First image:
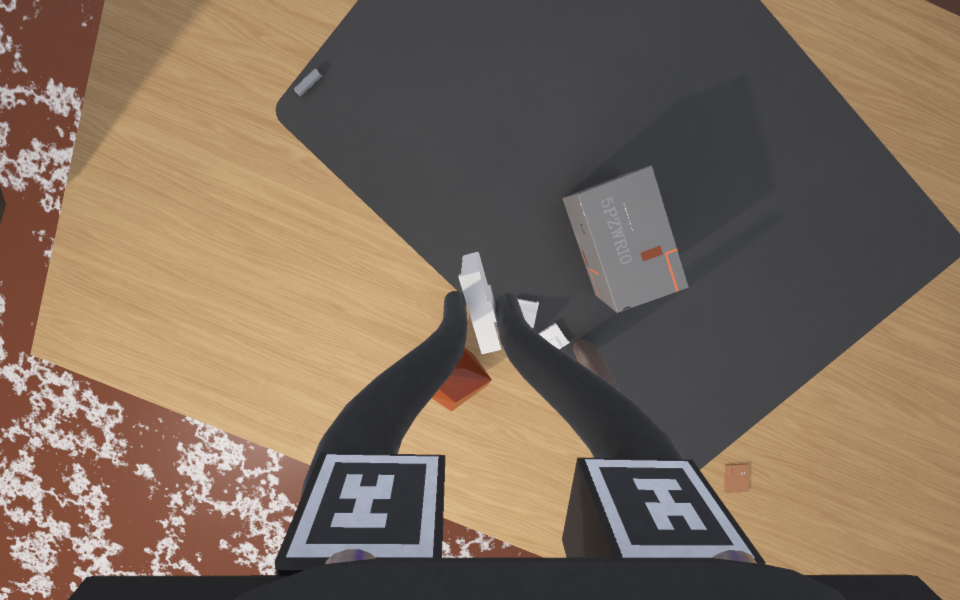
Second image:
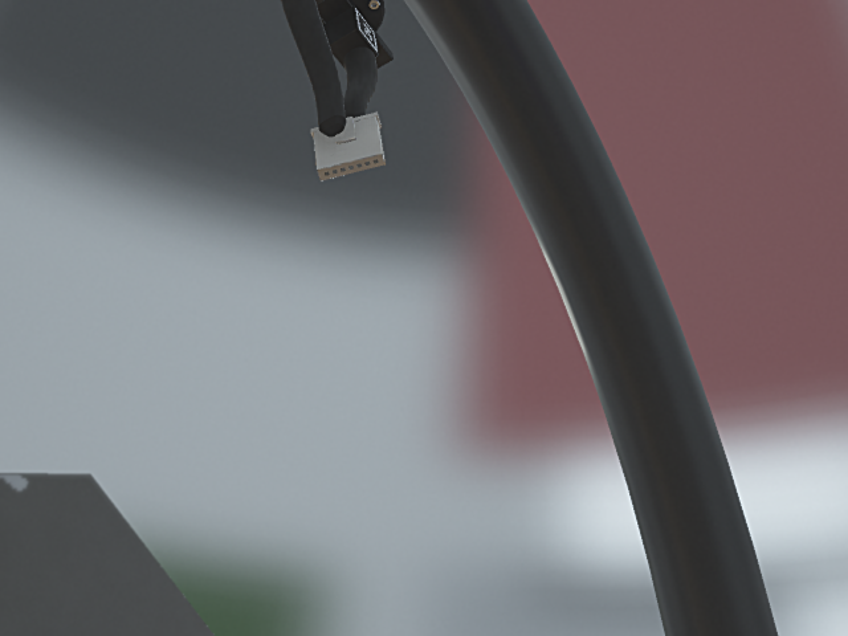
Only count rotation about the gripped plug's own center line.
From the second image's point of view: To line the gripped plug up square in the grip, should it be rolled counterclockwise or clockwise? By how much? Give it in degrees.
Counterclockwise, 18.8°
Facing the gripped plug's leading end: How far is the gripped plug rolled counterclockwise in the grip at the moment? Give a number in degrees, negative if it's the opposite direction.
-18.8
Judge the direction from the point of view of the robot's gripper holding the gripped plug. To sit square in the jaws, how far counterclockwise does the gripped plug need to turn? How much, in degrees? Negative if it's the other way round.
-18.8
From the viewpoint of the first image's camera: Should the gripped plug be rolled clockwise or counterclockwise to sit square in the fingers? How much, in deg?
Clockwise, 18.8°
